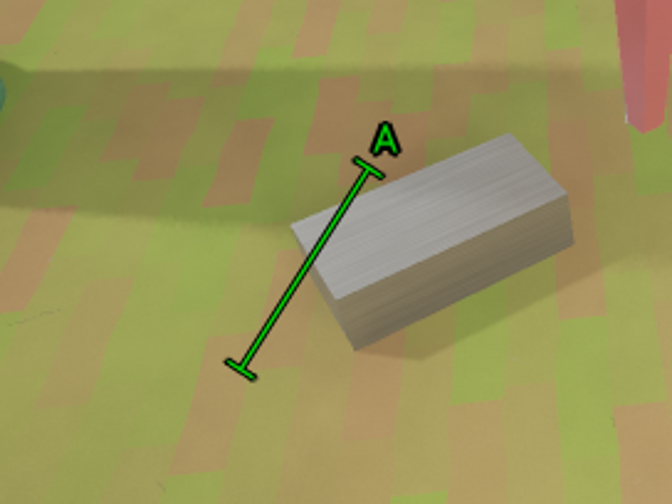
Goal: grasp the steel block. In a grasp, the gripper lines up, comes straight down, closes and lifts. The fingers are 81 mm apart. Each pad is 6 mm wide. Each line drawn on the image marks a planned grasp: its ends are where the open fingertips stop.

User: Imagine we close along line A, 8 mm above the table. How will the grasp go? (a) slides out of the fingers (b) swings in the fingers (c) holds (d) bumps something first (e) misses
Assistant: a
